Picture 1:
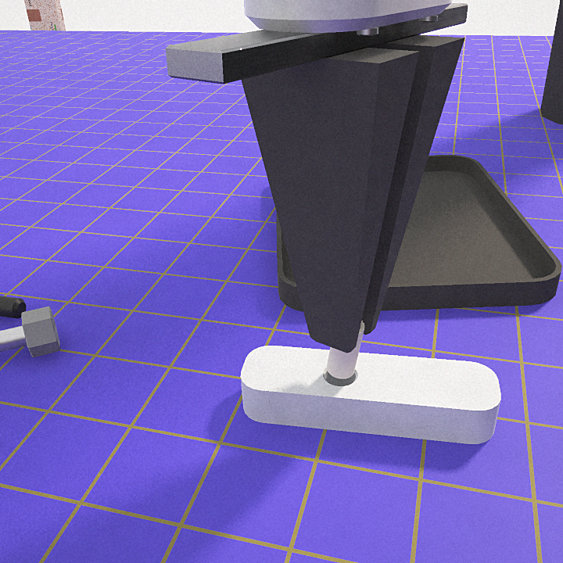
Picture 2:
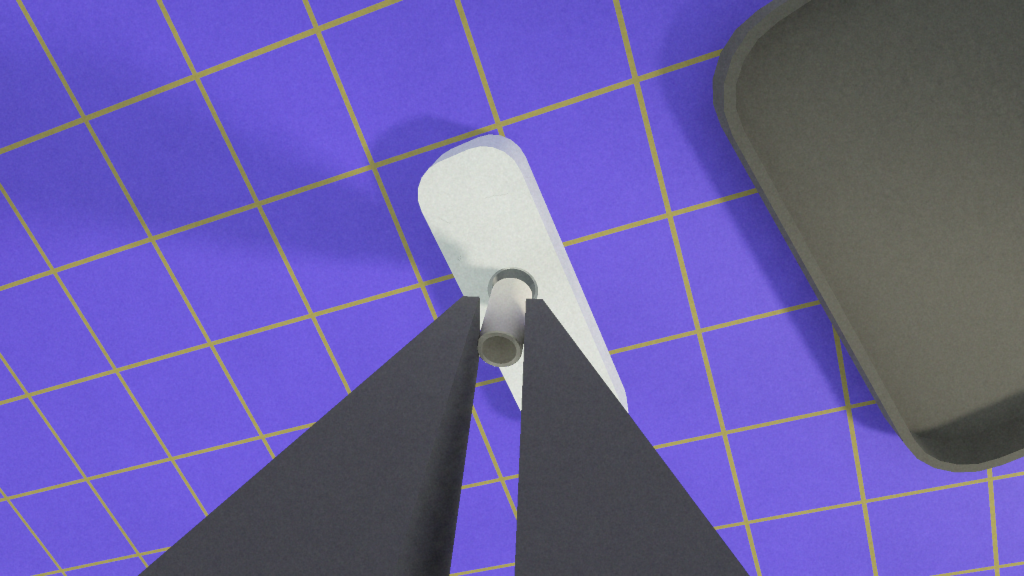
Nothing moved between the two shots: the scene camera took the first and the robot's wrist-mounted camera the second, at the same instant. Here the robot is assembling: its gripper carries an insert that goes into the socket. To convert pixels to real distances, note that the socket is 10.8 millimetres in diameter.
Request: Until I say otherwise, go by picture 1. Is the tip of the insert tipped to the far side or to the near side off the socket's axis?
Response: far side
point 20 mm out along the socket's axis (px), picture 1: (341, 328)
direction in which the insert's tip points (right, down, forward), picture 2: [0.13, -0.54, 0.83]
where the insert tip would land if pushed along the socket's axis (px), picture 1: (340, 374)
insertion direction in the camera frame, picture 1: [0.04, 0.85, 0.52]
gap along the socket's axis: 2.8 mm
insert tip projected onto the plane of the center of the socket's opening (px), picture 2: (512, 290)
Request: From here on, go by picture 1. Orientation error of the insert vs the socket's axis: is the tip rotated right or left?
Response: left
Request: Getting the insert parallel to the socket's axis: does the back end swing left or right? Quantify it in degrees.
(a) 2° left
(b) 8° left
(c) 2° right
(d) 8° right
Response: b
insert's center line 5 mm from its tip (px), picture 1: (342, 358)
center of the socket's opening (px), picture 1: (340, 374)
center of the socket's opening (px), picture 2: (512, 290)
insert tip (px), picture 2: (511, 295)
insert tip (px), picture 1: (340, 368)
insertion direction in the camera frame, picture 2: [0.09, -0.39, 0.92]
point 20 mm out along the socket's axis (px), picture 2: (504, 327)
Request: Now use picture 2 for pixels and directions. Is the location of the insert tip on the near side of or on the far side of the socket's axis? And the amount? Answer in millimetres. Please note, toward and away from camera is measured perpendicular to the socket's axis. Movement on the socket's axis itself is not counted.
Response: 0.0 mm
